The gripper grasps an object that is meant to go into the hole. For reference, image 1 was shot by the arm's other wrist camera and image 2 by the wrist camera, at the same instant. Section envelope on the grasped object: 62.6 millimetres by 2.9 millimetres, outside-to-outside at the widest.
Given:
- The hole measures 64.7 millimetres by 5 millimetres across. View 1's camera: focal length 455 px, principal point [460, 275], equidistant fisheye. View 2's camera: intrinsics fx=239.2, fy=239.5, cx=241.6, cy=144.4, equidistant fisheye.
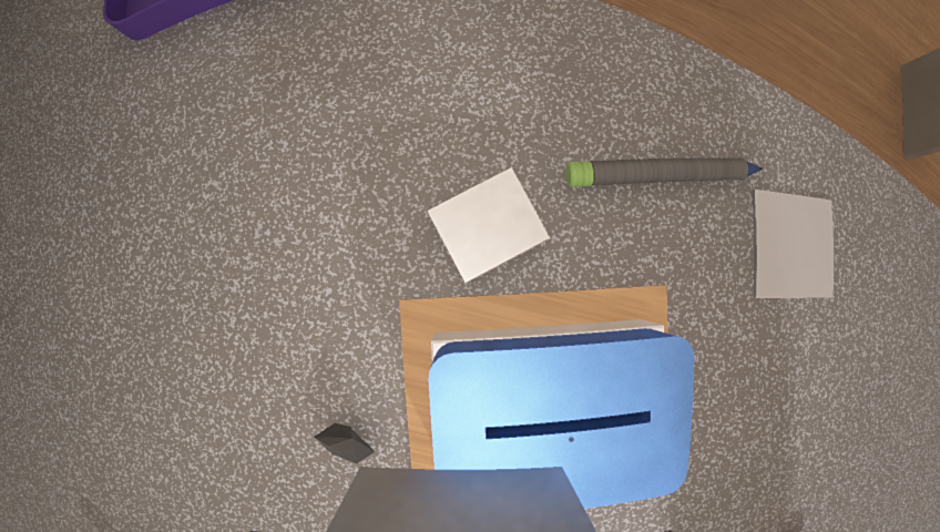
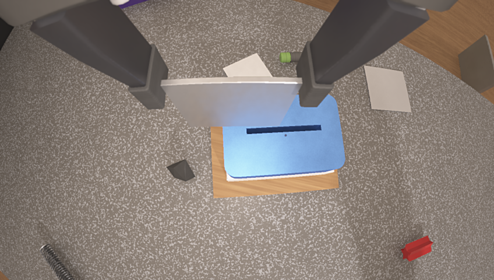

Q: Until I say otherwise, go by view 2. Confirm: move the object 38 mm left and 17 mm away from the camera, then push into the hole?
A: Not yet. That move goes the wrong way. Twist the object 3° counterclockwise, as seen from its back end. Move the object 38 mm right and 17 mm away from the camera. Then push it straight in.
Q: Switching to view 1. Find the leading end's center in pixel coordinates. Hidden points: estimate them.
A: [461, 473]
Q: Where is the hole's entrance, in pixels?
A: [571, 426]
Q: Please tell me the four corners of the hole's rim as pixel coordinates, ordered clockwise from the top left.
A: [484, 427], [650, 410], [650, 422], [485, 439]
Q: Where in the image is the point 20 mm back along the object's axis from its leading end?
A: [461, 503]
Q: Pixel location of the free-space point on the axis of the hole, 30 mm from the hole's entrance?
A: [593, 456]
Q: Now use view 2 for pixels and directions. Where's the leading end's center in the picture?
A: [234, 124]
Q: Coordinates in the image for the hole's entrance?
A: [284, 129]
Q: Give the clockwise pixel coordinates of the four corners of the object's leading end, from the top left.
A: [191, 123], [278, 122], [279, 126], [190, 127]
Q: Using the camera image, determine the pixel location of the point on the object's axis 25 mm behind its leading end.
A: [233, 112]
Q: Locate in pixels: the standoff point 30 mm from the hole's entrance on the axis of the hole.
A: [292, 118]
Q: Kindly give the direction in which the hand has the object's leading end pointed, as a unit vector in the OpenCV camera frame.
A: [0.00, 0.20, 0.98]
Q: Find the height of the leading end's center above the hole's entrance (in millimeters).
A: 30
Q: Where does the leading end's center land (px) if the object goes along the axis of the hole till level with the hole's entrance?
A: [235, 134]
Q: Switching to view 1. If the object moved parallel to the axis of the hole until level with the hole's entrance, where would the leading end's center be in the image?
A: [461, 440]
